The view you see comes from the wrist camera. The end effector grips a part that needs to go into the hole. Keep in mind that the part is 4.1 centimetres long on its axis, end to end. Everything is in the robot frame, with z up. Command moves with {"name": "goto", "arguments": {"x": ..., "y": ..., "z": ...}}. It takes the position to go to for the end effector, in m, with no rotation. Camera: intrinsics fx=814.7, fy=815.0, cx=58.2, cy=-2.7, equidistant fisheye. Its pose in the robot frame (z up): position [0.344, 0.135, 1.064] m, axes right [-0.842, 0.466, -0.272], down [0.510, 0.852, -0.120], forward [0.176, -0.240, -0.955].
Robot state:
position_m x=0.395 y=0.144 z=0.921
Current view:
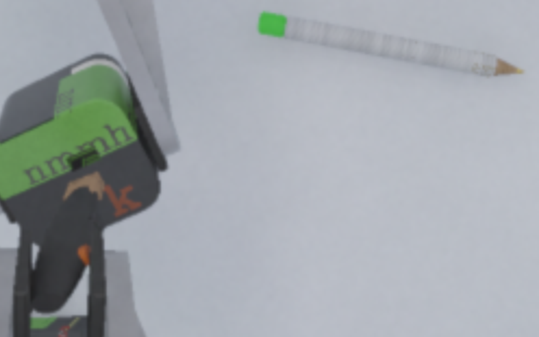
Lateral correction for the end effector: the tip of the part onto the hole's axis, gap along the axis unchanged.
{"name": "goto", "arguments": {"x": 0.396, "y": 0.143, "z": 0.922}}
